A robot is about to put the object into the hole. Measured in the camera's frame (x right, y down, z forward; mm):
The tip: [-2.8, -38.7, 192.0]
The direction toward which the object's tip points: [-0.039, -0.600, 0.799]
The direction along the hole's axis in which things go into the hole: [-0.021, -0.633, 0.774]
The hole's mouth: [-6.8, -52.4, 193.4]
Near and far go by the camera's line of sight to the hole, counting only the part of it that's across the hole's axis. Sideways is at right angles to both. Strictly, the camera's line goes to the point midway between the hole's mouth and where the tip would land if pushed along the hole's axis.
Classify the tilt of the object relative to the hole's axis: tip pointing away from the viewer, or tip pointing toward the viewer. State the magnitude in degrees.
Away, 2°
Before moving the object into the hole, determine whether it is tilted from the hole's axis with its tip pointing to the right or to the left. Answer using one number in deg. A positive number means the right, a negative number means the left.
-1
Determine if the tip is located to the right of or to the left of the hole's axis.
Right
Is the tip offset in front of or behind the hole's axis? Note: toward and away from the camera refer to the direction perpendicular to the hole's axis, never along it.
Behind
